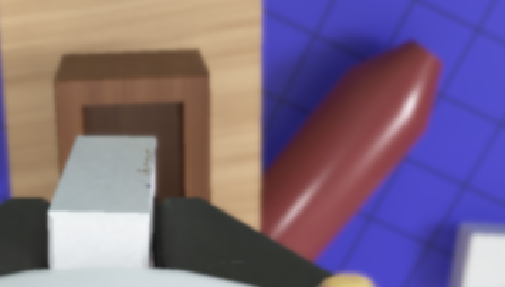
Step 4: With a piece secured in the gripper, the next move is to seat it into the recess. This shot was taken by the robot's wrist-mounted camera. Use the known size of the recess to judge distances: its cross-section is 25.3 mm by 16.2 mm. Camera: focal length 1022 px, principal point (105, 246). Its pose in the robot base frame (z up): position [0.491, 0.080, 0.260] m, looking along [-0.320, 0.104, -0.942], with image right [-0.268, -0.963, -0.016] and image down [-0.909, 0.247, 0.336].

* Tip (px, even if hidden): (116, 205)
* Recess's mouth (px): (135, 180)
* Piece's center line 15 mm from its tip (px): (109, 243)
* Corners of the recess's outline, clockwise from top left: (81, 105), (184, 101), (186, 252), (88, 255)
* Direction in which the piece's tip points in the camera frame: [0.07, -0.34, 0.94]
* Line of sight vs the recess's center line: 16 degrees
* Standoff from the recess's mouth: 29.7 mm
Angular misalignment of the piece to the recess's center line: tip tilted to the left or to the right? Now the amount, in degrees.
3 degrees right
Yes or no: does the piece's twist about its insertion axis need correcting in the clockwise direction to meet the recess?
No
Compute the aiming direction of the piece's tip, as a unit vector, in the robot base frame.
[-0.01, -0.05, -1.00]
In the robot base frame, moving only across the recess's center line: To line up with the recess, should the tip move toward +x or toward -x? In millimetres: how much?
5.6 mm -x
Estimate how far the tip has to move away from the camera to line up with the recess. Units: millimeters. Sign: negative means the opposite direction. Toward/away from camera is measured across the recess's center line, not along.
5.1
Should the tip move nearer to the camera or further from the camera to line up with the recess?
Further
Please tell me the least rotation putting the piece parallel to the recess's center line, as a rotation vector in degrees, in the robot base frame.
[3, -1, 0]
